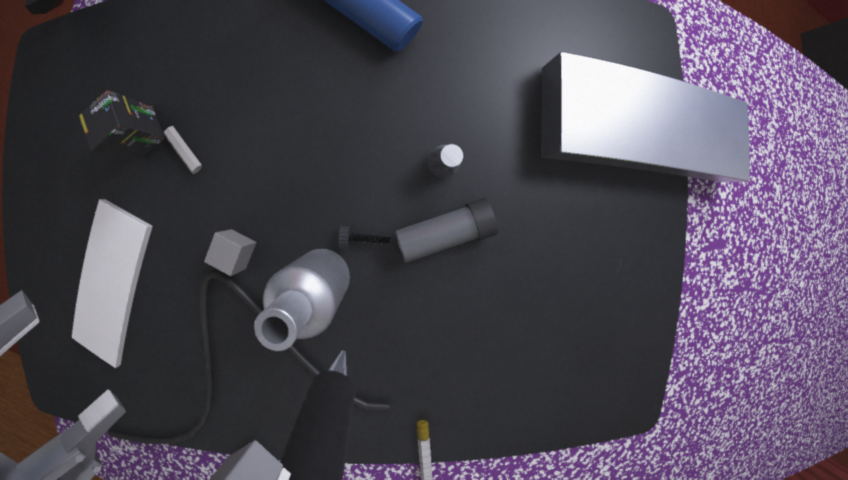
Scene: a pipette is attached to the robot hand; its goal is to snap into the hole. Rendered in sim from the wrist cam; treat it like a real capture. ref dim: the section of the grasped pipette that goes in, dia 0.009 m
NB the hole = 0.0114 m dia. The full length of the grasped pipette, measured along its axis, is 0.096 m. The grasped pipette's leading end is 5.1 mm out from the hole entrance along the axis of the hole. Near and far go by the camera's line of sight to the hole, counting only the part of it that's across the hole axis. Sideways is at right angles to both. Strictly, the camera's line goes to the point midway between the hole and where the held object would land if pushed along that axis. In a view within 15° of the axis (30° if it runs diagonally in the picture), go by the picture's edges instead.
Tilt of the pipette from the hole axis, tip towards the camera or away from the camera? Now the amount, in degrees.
0°
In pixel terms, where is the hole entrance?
x=274, y=330
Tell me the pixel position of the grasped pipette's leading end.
x=343, y=352
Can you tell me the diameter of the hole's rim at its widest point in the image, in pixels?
29
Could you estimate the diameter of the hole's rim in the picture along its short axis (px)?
26
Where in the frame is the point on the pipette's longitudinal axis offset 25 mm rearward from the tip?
x=335, y=380
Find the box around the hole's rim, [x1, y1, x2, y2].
[261, 316, 288, 343]
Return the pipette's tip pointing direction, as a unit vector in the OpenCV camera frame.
[-0.09, -0.09, 0.99]
